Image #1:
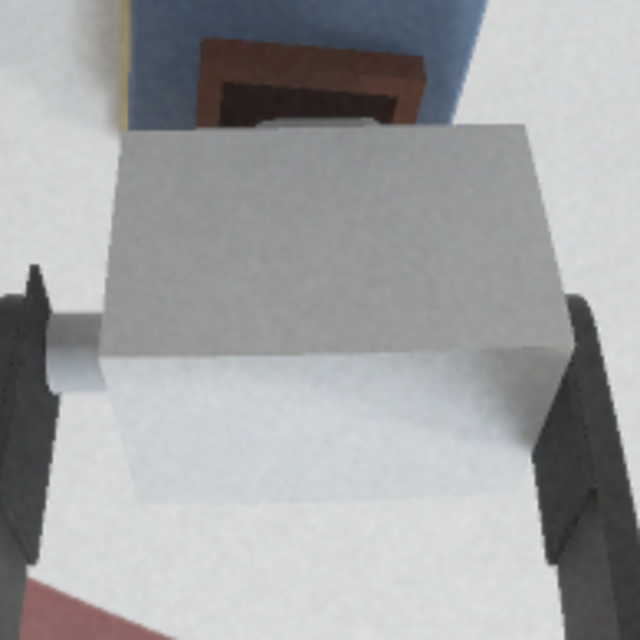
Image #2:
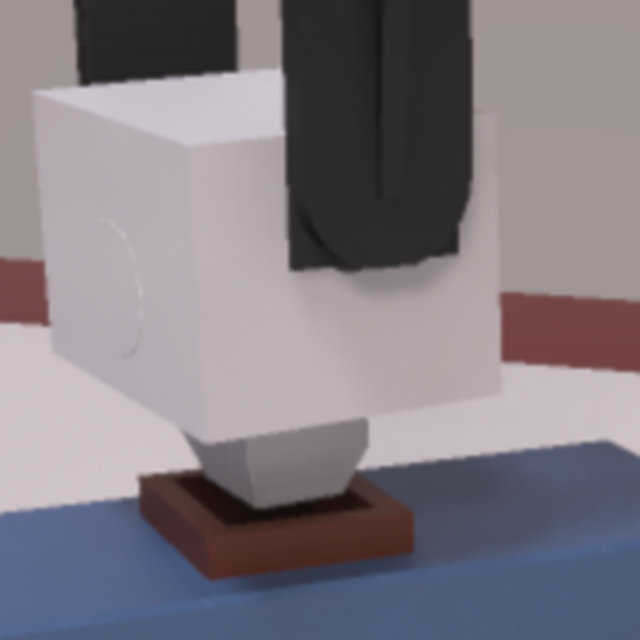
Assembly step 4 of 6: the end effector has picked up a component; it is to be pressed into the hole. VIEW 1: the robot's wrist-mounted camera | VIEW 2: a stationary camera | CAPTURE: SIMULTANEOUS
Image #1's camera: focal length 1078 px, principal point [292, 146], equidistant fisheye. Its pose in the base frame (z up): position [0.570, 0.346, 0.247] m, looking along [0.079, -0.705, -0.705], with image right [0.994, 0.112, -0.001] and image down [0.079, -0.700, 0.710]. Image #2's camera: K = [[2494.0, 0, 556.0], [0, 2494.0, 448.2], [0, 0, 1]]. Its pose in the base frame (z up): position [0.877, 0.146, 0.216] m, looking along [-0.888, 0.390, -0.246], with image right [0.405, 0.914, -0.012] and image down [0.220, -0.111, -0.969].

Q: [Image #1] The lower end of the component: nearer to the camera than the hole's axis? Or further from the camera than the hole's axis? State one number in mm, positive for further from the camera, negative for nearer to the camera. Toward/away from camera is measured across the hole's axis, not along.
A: 0.5
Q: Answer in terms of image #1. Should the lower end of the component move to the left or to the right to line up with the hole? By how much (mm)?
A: Left, 2.1 mm
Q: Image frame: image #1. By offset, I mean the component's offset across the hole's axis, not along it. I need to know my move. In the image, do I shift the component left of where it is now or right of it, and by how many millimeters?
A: Left of it, 2.1 mm
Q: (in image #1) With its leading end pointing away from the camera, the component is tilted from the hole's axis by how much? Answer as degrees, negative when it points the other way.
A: -1
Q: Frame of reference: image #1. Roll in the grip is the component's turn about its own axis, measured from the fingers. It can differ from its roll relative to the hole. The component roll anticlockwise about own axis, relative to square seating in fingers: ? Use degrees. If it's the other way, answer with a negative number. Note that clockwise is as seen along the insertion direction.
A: 0
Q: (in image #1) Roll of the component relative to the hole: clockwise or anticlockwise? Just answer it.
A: Anticlockwise
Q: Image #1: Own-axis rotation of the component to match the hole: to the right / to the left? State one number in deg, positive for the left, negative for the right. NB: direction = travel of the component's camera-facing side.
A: -6
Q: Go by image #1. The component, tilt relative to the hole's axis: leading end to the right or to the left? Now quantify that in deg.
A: Left, 2 deg
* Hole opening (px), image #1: [303, 136]
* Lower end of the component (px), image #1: [317, 146]
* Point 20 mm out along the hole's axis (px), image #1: [304, 240]
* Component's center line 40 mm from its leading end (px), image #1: [330, 379]
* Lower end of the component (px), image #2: [274, 485]
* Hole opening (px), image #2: [271, 492]
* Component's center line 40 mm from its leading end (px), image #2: [257, 169]
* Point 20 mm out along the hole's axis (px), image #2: [265, 337]
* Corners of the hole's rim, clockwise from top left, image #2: [171, 478], [312, 461], [377, 507], [227, 526]
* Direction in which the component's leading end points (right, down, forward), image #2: [0.02, 0.96, 0.28]
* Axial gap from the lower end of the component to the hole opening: 1.5 mm
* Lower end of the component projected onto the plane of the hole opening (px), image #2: [274, 497]
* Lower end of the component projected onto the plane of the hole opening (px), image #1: [317, 138]
